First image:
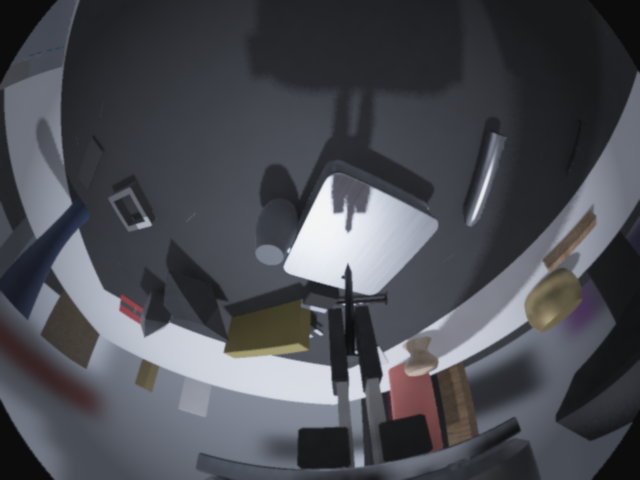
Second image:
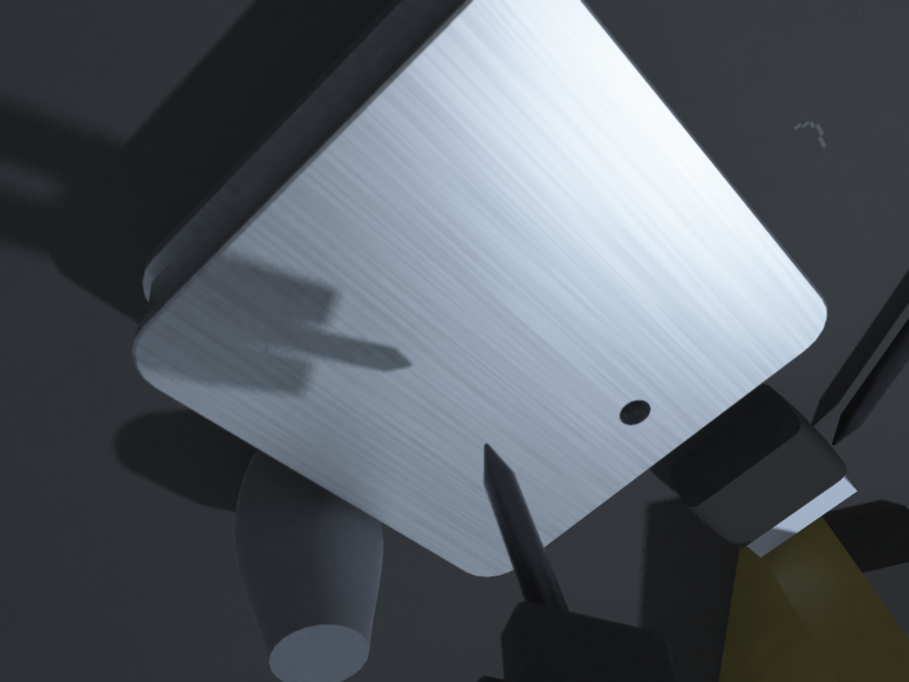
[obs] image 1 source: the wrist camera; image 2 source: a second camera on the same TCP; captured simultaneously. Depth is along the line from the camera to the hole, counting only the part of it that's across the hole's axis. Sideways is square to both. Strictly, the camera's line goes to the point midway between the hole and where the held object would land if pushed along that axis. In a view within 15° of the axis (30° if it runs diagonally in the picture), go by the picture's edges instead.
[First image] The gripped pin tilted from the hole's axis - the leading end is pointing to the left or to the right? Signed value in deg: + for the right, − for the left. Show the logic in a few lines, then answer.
Leading end at [347, 262]
30 mm back along its center line: [349, 318]
If it were straight, that would be at [353, 316]
The difference has a component of 3.6 px to the left
At about 2.44 px/mm, that's 3.6 / 2.44 = 1.5 mm
Its back end leans asin(1.5 / 30) = 3° that way, so its leading end points to the right
So: 3
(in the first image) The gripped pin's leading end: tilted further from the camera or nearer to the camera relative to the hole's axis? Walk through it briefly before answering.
Leading end at [347, 262]
30 mm back along its center line: [349, 318]
If it were straight, that would be at [353, 316]
The difference has a component of 2.1 px further from the camera
At about 1.15 px/mm, that's 2.1 / 1.15 = 1.8 mm
Its back end leans asin(1.8 / 30) = 3° that way, so its leading end points nearer to the camera
So: nearer
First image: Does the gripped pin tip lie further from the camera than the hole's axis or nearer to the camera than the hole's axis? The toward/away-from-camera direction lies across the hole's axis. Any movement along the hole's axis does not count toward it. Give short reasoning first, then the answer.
The first image: leading end at [347, 262], hole at [344, 277]
The second image: leading end at [486, 445], hole at [635, 412]
Let g be the gap along the axis, d the offset away from the first image's camera, and s the offset to the right in the first image
s ≈ 2.5 mm
In the first image it looks -6.8 mm out along the axis: 0.77 g + 0.63 d - 0.01 s = -6.8
In the second image it looks -17.5 mm across the axis (right is positive): 0.72 d + 0.69 s = -17.5
Solving: g = 13.0 mm, d = -26.7 mm
So: nearer
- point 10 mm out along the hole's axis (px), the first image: [345, 290]
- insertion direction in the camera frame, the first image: [0.00, -0.66, 0.75]
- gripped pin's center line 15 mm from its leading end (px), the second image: [522, 542]
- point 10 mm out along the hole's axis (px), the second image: [661, 460]
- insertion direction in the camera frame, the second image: [-0.19, -0.57, 0.80]
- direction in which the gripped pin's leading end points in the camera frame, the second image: [-0.24, -0.62, 0.75]
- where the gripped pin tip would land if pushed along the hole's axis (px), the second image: [464, 380]
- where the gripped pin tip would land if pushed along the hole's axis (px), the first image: [345, 245]
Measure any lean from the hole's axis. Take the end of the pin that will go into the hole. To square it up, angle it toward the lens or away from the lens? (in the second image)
Away from the lens
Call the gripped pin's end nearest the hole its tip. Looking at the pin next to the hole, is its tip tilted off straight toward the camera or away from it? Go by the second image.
Its tip is tilted off toward the camera.
